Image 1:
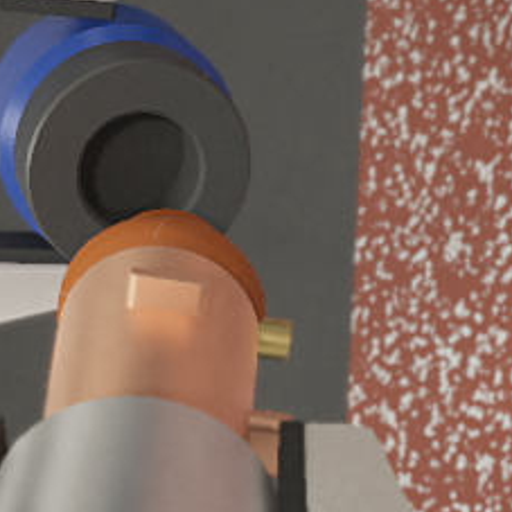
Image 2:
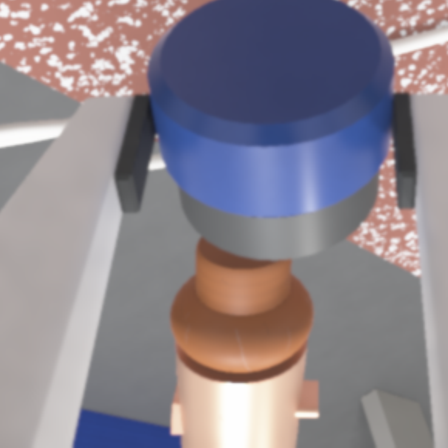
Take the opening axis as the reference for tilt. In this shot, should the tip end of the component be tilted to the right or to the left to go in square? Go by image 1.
It should be tilted to the left.
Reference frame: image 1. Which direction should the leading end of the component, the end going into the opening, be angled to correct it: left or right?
left
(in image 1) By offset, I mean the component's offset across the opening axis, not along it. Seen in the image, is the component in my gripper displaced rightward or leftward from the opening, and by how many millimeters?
Leftward, 0.6 mm
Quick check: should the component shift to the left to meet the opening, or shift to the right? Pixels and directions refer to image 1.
It should shift to the right.
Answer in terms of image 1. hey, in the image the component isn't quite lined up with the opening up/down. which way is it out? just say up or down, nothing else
down
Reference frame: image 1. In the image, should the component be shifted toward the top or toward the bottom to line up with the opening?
Toward the top
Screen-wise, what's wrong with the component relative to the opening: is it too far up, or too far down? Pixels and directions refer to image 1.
It's too far down on the screen.
